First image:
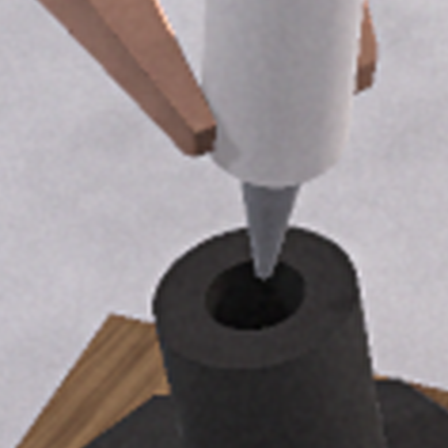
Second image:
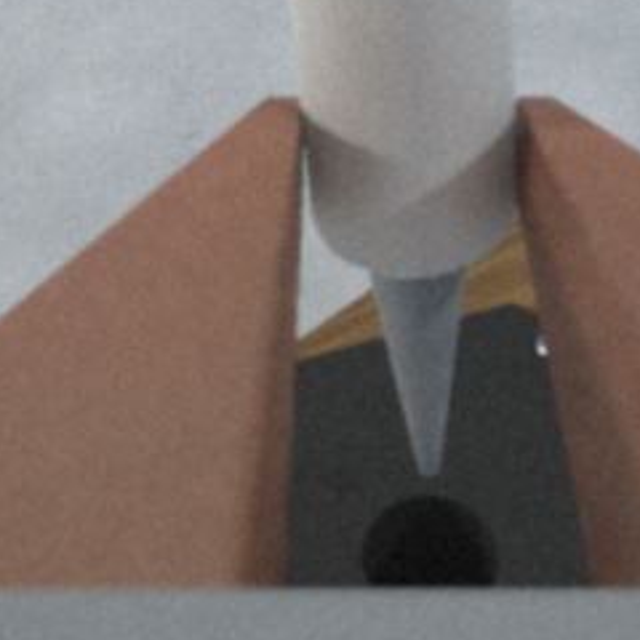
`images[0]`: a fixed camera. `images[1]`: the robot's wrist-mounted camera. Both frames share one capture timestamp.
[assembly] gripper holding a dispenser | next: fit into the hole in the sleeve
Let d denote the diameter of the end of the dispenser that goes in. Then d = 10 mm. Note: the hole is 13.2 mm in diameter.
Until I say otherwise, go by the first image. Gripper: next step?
Swing the dispenser's upper end 9 deg left and 14 deg away from the camera, pivoting on its tip. Shift the dispenser 1.6 mm left and 4.8 mm away from the camera. Then guide it straight in.
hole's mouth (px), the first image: (255, 294)
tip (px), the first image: (263, 271)
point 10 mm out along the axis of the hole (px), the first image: (244, 236)
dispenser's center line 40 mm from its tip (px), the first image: (278, 70)
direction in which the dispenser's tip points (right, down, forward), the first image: [-0.09, 0.65, 0.75]
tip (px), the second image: (429, 467)
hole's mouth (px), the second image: (429, 558)
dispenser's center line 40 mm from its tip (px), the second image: (407, 107)
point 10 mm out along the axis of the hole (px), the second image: (434, 506)
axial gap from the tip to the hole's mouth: 7.9 mm
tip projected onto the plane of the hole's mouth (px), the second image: (426, 509)
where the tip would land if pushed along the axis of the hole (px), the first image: (272, 317)
